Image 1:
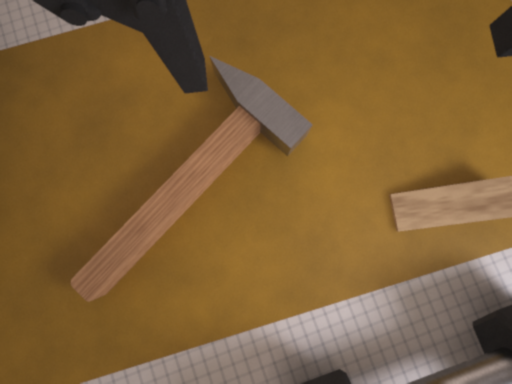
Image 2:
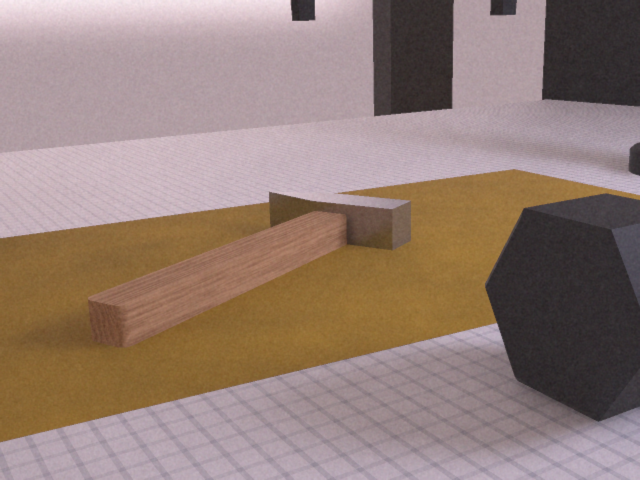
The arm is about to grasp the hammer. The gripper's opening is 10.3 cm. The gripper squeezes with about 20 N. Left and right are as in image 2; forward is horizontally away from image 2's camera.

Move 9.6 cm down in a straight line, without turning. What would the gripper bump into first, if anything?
Nothing
